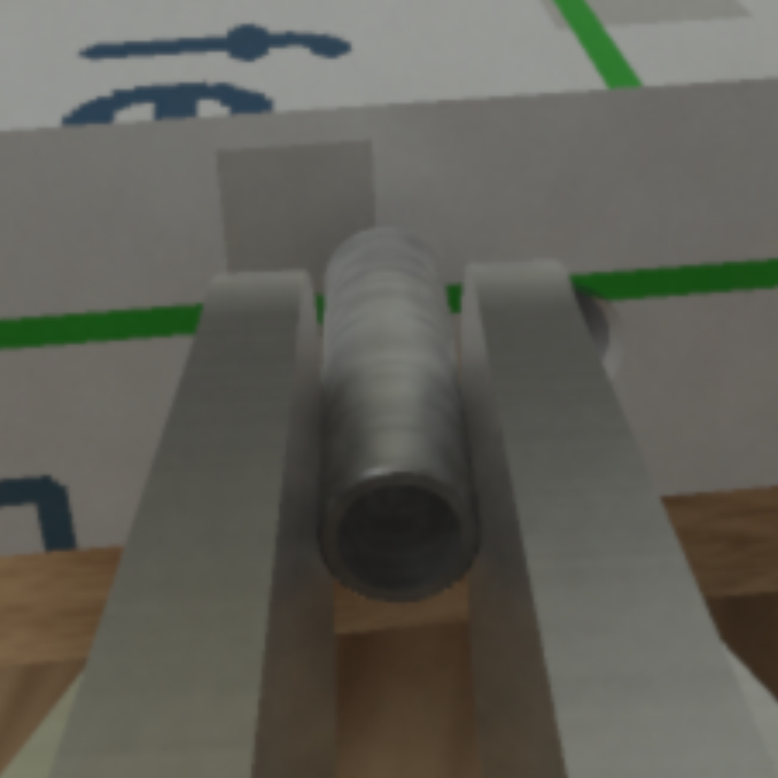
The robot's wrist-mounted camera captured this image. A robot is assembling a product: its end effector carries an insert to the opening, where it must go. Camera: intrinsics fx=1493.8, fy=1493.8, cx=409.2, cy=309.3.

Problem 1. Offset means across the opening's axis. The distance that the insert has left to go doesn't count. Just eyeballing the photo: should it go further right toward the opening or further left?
It should go further right.
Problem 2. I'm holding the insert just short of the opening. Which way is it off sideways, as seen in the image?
Left.
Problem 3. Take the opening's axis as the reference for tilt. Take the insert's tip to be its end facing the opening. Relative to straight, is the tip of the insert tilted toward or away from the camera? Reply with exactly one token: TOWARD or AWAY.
AWAY
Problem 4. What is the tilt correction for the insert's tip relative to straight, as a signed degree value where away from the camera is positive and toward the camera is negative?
-6°
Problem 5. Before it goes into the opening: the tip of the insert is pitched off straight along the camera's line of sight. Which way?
Away from the lens
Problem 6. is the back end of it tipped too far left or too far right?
left
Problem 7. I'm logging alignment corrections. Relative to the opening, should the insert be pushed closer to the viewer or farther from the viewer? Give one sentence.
It should be pushed farther from the viewer.
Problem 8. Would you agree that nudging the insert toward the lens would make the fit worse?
Yes
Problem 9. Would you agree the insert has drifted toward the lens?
Yes
